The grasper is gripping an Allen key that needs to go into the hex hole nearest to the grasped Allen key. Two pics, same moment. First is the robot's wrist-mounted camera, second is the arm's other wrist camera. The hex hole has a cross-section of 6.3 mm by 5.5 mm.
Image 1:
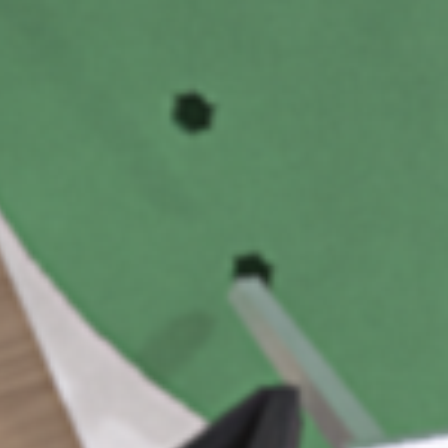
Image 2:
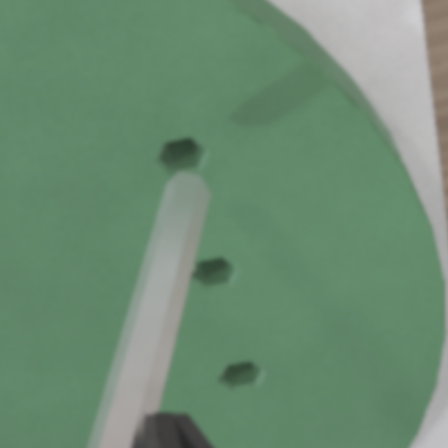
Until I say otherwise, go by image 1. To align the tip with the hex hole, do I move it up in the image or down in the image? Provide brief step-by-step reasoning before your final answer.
Tip at [247, 295], hex hole at [250, 274]
Gap along the axis ≈ 7.2 mm
Pushed straight in, it lands at [255, 287]
Its miss has a component of 13.2 px down in the image
Scale that way ≈ 7.03 px/mm
Offset = 13.2 / 7.03 = 1.9 mm
Final answer: Up
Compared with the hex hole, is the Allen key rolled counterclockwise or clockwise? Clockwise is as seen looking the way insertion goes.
Clockwise
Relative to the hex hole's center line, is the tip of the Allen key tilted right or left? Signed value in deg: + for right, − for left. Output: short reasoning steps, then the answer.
Tip at [247, 295]
50 mm back along its center line: [347, 427]
If it were straight, that would be at [169, 384]
The difference has a component of 169.4 px right
At about 10.43 px/mm, that's 169.4 / 10.43 = 16.2 mm
Its back end leans asin(16.2 / 50) = 19° that way, so its tip points left
Final answer: -19
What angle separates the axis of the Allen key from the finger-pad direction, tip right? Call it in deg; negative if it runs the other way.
-19
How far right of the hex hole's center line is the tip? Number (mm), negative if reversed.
+0.5
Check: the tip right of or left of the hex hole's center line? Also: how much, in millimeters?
0.5 mm right
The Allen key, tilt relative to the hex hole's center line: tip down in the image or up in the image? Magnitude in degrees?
6° up
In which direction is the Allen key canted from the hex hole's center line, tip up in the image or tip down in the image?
Up
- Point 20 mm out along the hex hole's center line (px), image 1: [227, 298]
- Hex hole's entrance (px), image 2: [182, 157]
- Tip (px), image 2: [188, 187]
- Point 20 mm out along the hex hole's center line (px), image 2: [208, 280]
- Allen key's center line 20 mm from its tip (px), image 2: [158, 298]
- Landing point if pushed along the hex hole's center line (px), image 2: [180, 146]
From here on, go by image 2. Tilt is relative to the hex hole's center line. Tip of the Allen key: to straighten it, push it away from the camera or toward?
Toward
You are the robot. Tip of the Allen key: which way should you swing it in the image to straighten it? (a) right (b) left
b
